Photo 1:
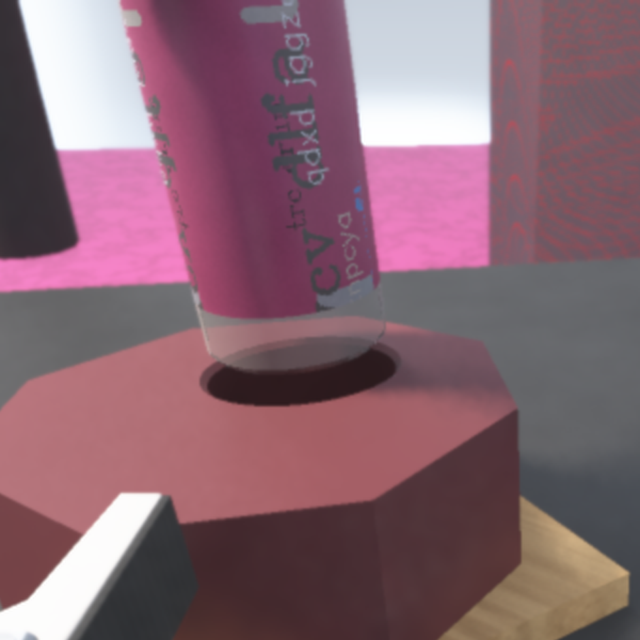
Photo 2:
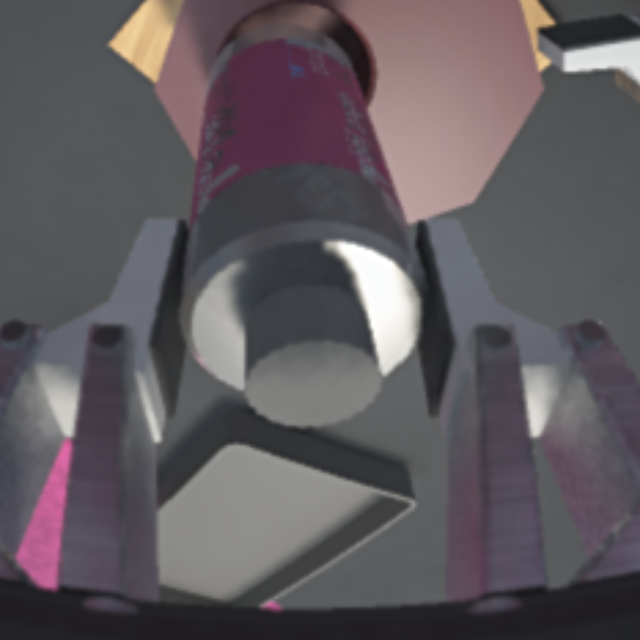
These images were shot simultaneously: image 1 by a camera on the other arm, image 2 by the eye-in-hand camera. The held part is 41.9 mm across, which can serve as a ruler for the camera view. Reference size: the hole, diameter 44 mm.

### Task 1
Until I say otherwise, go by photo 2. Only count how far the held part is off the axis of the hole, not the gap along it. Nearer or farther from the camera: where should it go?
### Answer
nearer

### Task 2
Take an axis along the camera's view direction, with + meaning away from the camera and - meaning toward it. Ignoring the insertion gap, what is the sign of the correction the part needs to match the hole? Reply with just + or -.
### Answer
-

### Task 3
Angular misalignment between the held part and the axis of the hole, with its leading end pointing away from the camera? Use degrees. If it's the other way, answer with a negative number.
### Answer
0
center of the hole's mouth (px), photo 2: [295, 77]
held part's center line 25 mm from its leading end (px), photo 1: [280, 237]
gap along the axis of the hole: 5 mm
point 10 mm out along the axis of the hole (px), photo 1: [296, 327]
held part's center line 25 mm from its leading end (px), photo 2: [286, 133]
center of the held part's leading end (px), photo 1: [299, 340]
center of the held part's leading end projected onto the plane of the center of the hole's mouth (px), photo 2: [282, 83]
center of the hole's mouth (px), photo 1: [303, 367]
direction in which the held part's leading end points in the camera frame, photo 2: [-0.07, -0.55, 0.83]

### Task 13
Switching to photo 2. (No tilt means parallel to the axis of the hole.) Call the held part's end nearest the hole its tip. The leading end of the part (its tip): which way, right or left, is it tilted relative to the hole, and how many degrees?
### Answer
Left, 4°

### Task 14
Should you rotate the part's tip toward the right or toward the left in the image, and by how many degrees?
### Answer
Toward the right, 4°
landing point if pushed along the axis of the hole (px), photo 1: [303, 361]
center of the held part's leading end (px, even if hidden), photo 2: [281, 91]

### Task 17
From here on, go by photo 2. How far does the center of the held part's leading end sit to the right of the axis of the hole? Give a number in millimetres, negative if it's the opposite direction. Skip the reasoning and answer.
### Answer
-4
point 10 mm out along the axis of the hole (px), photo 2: [295, 92]

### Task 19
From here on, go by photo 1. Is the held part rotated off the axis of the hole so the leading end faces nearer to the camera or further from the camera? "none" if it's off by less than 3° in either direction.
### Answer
further

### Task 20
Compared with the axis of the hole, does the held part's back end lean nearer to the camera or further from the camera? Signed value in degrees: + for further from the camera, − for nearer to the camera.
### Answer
-4
